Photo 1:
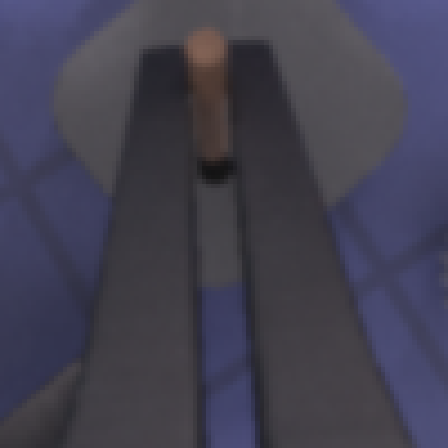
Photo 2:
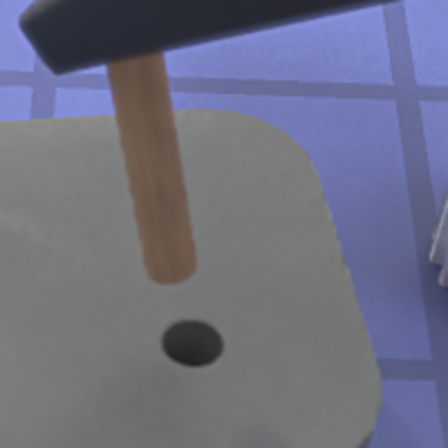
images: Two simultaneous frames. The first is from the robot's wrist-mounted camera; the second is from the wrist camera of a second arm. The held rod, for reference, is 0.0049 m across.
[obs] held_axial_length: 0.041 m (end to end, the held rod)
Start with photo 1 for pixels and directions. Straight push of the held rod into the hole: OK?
No. Tilt the held rod's top 14 degrees down in the image, pivoting on its leading end. Shift the held rod 0.31 cm down in the image. Then guide it straight in.
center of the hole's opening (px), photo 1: (214, 167)
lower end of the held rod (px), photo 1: (212, 145)
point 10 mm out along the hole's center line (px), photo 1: (214, 164)
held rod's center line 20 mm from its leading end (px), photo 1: (209, 102)
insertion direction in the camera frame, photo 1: [0.00, 0.23, 0.97]
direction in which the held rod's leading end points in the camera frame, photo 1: [0.01, 0.46, 0.89]
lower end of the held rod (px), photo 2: (171, 267)
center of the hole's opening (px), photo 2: (193, 341)
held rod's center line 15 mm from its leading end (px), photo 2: (148, 134)
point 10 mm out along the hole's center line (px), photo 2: (203, 270)
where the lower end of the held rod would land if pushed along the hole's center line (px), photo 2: (164, 330)
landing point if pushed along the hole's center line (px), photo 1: (212, 148)
